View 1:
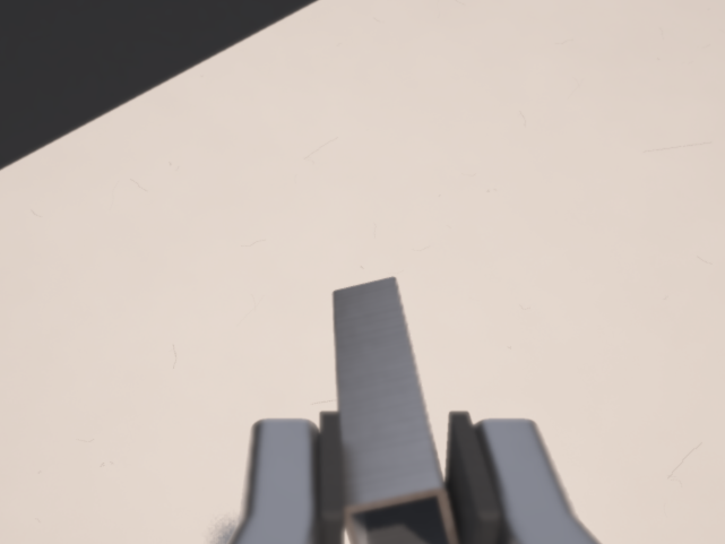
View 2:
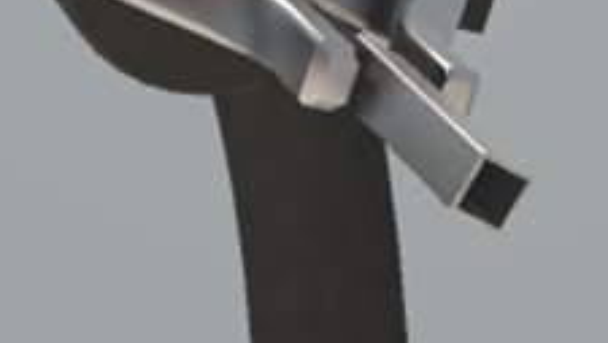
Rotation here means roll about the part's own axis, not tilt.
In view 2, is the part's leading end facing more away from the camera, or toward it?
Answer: toward
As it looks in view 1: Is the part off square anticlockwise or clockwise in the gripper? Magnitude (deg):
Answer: anticlockwise, 14 deg
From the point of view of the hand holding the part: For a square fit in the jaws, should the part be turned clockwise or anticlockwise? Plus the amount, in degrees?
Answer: clockwise, 14 deg
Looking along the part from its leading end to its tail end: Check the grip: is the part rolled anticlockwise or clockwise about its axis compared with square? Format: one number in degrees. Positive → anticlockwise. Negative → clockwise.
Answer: -14
